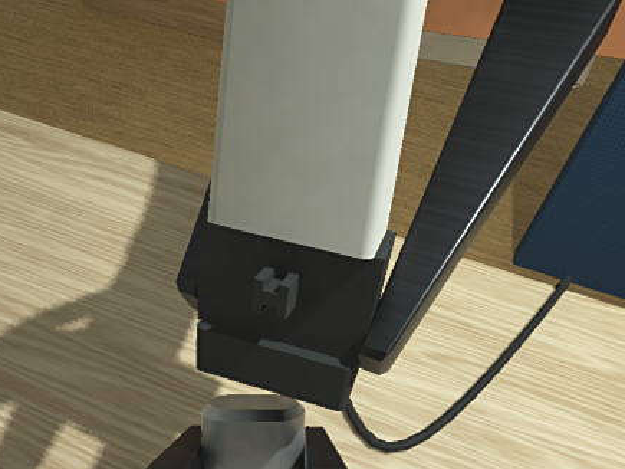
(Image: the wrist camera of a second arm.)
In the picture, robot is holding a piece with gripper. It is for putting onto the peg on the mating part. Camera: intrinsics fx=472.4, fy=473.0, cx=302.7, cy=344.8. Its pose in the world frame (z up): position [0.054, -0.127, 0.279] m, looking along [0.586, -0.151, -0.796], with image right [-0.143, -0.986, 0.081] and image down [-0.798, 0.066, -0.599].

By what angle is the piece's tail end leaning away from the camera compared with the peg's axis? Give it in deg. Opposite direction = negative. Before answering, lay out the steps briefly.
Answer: If it were straight, the piece would be seen about 74° from end-on
It's seen about 55° from end-on
Its tail end leans 74 - 55 = 19° toward the camera, so its leading end points away from the camera
So: -19
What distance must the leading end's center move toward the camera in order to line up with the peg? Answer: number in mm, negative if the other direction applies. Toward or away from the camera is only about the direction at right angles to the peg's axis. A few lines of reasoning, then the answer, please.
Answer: Leading end at (283, 364), peg at (253, 401)
Gap along the axis ≈ 11.7 mm
Pushed straight on, it lands at (283, 417)
Its miss has a component of 16.8 px toward the camera
Scale that way ≈ 1.7 px/mm
Offset = 16.8 / 1.7 = 9.9 mm
So: -9.9
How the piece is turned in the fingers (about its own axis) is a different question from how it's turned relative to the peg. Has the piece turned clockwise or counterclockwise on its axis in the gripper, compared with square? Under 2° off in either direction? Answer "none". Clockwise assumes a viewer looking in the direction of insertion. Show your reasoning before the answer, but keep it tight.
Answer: Across its leading end, its midline runs from (215, 344) to (354, 384)
Square in the fingers, that would run from (220, 340) to (351, 389)
So it's rolled about 7° counterclockwise
So: Counterclockwise
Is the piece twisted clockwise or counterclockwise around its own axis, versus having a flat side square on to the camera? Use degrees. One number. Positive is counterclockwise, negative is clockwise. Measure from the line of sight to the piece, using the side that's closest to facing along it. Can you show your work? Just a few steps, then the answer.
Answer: Across its leading end, its midline runs from (215, 344) to (354, 384)
Square to the camera, that would run from (209, 354) to (355, 373)
So it's rolled about 14° clockwise
So: -14
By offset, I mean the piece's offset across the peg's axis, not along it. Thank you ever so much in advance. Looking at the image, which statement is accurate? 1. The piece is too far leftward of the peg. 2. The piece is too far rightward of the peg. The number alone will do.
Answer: 2
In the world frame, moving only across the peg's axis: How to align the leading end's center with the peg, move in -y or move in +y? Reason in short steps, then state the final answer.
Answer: Move right ≈ -6.5 mm, along [-0.09, -1.00, 0.03]
Move away from the camera ≈ 9.9 mm, along [0.77, -0.09, -0.63]
y: -6.5 × -1.0 + 9.9 × -0.09 = 5.6 mm
So: +y
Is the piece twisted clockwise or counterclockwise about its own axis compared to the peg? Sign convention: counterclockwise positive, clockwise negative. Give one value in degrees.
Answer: -15
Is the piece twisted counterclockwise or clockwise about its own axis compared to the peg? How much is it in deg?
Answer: Clockwise, 15°
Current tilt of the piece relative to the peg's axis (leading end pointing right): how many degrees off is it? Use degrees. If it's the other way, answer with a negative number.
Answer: -6
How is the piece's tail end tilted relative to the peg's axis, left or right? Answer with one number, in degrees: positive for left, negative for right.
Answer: -6
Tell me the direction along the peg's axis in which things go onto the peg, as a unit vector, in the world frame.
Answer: [-0.63, 0.04, -0.77]
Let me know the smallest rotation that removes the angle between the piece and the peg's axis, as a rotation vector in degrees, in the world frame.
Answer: [-3, 20, 3]
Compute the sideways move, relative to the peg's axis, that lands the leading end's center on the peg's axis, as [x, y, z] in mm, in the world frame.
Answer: [8.2, 5.6, -6.4]
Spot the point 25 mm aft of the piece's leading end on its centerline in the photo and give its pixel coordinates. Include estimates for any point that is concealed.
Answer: (298, 247)
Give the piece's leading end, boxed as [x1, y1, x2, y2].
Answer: [193, 323, 363, 414]
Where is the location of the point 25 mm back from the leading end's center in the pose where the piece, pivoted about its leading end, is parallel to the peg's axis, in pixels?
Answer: (283, 237)
